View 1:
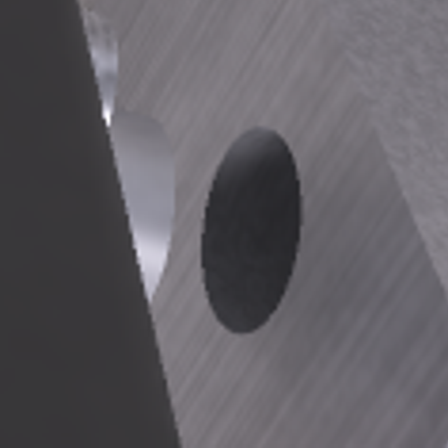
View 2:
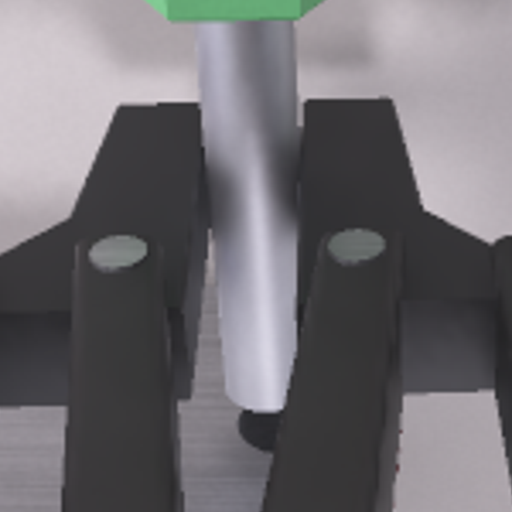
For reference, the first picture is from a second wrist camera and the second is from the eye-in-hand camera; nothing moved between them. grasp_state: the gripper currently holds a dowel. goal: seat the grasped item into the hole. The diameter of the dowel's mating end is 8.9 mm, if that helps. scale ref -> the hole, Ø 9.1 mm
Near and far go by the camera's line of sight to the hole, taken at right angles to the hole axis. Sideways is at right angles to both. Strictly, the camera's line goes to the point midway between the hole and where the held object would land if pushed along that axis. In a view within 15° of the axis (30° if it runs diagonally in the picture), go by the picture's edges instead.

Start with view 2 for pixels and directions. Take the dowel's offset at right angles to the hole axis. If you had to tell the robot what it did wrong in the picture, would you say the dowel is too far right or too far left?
I'd say it's too far left.
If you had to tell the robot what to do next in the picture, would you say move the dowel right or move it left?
I'd say move it right.
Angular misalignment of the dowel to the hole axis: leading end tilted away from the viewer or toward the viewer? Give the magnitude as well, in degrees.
3° toward
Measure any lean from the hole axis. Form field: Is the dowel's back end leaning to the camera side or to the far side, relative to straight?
The back end leans 3° to the far side.
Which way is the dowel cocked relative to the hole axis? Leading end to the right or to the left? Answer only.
right
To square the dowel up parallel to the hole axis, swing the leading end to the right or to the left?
left
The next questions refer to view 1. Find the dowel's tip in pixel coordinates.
[136, 217]
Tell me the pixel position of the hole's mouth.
[249, 227]
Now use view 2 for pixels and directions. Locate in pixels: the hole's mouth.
[281, 423]
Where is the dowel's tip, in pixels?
[269, 384]
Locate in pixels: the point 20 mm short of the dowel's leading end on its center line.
[257, 219]
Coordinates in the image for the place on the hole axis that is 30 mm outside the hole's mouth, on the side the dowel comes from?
[289, 185]
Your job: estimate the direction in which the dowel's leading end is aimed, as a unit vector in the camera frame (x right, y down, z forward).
[-0.01, 0.83, 0.56]
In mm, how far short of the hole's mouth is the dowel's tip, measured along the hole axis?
5.4 mm
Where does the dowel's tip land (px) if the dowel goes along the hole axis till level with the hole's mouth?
[268, 423]
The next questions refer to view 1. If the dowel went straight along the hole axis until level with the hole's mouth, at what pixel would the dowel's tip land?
[236, 248]
